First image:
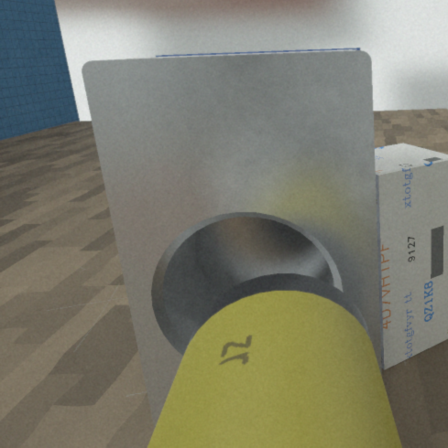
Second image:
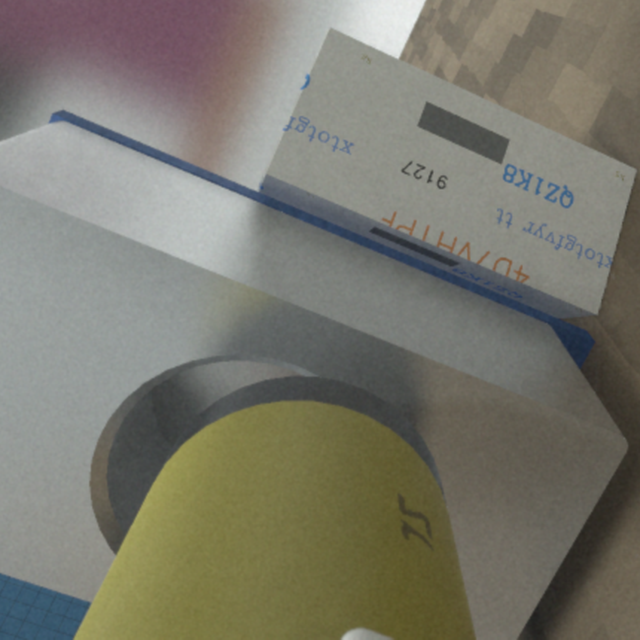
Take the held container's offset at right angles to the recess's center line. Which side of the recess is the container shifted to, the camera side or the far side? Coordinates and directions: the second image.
The camera side, 6.4 mm.
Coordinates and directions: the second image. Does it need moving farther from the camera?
Yes.
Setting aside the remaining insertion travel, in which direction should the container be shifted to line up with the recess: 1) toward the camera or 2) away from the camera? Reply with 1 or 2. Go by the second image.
2
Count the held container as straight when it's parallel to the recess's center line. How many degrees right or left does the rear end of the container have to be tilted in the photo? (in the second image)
2° right.
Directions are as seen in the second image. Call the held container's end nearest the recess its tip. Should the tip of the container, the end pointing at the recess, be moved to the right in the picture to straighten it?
No
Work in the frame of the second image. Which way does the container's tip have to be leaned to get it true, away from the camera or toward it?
Toward
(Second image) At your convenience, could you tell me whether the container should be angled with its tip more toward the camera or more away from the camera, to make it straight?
Toward
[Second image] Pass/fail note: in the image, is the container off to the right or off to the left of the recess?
Off to the right
